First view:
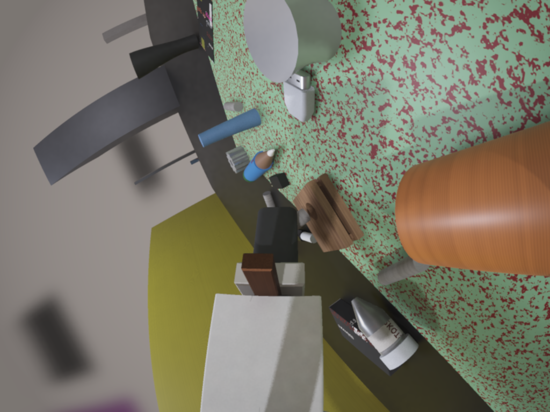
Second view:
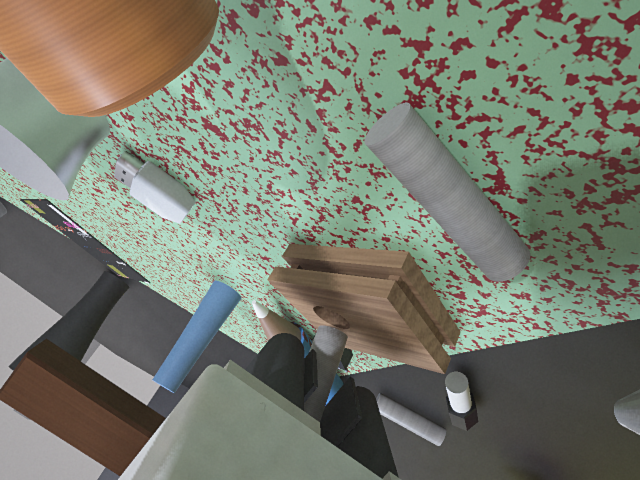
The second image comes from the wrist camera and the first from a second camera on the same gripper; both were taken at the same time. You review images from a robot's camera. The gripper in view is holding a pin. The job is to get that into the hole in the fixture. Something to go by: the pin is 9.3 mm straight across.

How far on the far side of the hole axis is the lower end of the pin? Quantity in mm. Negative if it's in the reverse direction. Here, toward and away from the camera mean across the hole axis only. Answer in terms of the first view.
4
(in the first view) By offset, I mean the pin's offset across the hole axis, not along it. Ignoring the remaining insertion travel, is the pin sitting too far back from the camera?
Yes.
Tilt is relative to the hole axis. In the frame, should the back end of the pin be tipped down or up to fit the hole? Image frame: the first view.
up
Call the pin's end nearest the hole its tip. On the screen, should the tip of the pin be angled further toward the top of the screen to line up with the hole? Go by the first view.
No
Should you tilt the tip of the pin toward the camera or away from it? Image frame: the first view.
away
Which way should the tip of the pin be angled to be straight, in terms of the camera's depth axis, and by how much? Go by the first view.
Away from the camera, 5°
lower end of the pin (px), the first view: x=305, y=214
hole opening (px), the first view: x=311, y=211
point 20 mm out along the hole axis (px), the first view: x=284, y=227
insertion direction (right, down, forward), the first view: [0.84, -0.47, 0.27]
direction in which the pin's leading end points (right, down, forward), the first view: [0.80, -0.57, 0.20]
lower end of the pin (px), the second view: x=333, y=332
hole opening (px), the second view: x=331, y=317
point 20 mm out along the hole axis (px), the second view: x=299, y=379
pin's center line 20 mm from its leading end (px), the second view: x=310, y=398
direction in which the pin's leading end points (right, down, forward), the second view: [0.33, -0.82, 0.46]
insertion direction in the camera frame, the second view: [0.46, -0.77, 0.44]
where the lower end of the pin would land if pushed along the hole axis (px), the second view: x=337, y=324
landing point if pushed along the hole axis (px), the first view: x=309, y=212
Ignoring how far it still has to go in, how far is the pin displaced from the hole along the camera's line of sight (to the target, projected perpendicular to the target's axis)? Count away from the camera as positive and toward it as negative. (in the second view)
+3 mm
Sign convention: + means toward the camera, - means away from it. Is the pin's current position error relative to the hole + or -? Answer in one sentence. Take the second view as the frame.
The error is -.
